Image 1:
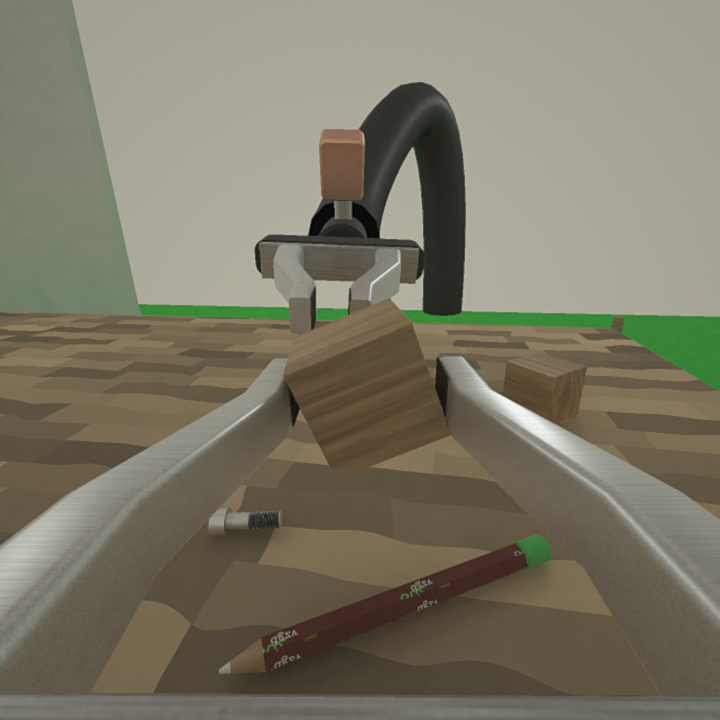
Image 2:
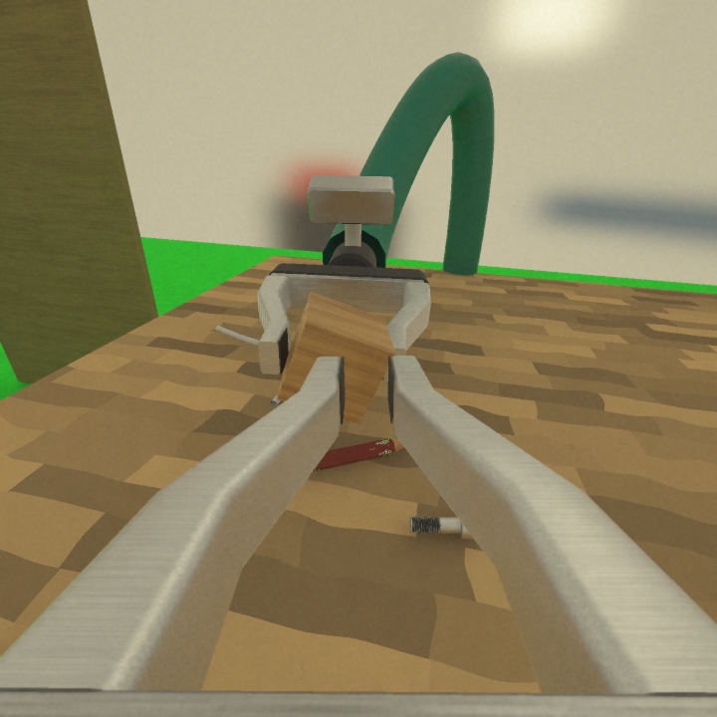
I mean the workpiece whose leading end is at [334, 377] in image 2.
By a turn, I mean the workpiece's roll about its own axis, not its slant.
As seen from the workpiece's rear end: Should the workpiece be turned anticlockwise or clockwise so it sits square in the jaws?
clockwise

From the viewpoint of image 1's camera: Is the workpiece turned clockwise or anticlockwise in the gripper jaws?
anticlockwise

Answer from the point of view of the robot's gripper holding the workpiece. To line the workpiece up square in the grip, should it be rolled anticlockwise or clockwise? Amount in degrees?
clockwise, 21°

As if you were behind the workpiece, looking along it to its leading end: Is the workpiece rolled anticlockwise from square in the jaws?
yes
